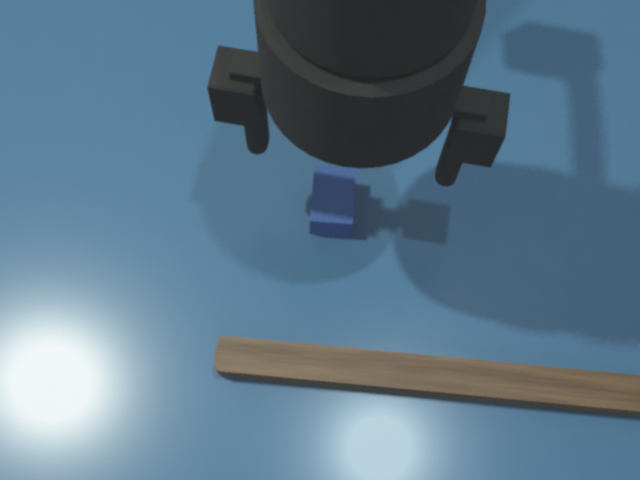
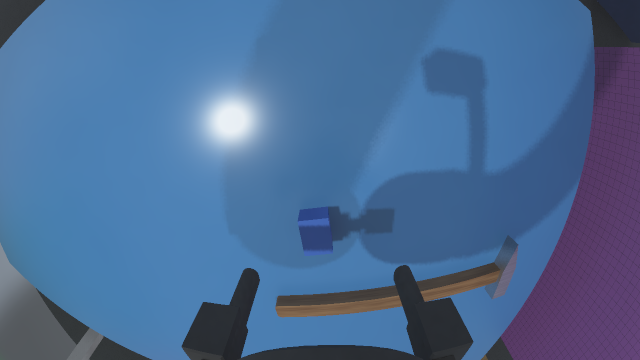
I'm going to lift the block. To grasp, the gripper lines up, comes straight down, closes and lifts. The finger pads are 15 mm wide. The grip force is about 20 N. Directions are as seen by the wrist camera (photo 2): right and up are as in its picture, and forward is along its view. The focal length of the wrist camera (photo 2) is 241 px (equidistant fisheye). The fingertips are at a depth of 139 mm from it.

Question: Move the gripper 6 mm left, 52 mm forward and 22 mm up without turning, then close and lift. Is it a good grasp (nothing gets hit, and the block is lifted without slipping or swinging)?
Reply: Yes.
